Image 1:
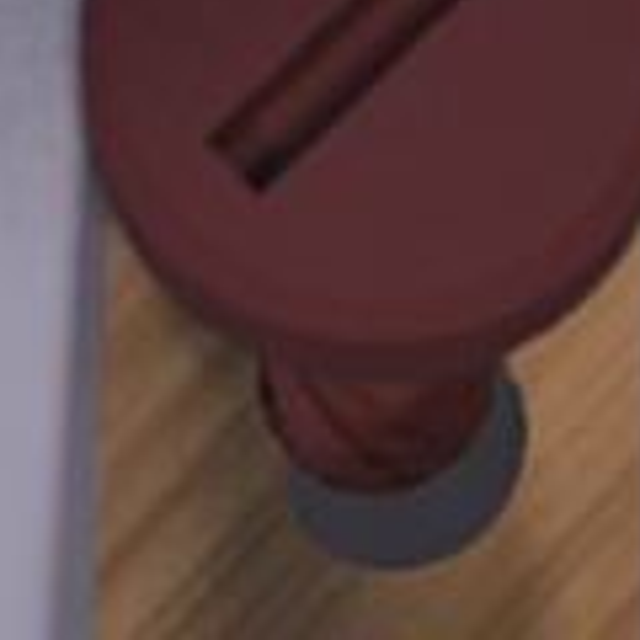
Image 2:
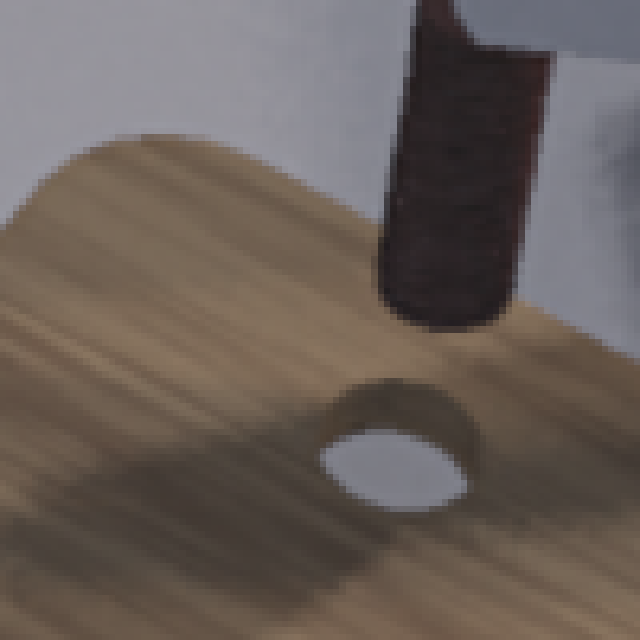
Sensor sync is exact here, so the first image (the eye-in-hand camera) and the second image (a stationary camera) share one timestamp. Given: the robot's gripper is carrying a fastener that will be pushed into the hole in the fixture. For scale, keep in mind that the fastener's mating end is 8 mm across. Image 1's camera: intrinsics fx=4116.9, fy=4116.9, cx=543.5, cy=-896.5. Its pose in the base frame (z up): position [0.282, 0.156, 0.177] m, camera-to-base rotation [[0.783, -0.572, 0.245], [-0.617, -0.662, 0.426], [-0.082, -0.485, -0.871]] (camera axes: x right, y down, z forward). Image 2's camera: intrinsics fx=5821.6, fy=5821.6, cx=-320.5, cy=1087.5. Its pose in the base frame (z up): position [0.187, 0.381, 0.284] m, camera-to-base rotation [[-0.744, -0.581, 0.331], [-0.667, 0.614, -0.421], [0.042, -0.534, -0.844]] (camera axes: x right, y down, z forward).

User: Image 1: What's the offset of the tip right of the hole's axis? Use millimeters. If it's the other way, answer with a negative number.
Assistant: 1
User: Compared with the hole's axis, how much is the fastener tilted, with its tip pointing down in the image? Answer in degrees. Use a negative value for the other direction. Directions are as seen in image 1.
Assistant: 0
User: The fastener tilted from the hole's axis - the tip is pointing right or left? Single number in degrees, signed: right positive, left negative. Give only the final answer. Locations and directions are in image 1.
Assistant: -7
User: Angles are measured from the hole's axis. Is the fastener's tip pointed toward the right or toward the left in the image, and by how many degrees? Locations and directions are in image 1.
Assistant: Toward the left, 7°
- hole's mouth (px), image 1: (396, 433)
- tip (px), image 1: (376, 377)
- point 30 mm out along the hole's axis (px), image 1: (282, 227)
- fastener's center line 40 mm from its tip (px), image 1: (383, 28)
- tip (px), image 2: (443, 288)
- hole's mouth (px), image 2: (400, 443)
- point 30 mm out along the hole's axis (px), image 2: (484, 86)
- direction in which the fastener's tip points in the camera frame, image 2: [-0.02, 0.63, 0.77]
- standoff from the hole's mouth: 13 mm
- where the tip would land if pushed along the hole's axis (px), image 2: (409, 431)
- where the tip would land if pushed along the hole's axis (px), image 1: (417, 453)
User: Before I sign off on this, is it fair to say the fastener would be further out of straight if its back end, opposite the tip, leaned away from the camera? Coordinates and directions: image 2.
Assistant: Yes
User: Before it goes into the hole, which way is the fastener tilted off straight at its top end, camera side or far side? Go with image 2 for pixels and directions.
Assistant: Far side
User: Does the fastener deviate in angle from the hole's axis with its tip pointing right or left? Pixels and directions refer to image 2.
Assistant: right
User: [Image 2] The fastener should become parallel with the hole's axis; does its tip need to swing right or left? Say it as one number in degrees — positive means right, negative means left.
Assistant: -3
